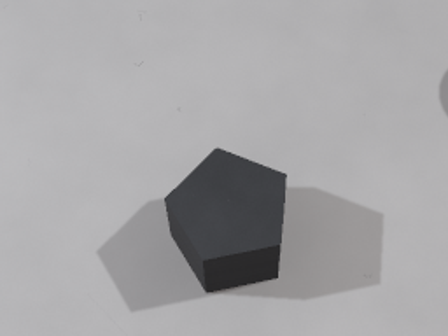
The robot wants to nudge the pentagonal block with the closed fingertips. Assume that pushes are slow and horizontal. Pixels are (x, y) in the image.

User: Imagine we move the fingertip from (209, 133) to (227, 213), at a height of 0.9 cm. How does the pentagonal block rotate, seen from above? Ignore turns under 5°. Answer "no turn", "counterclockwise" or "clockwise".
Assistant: no turn
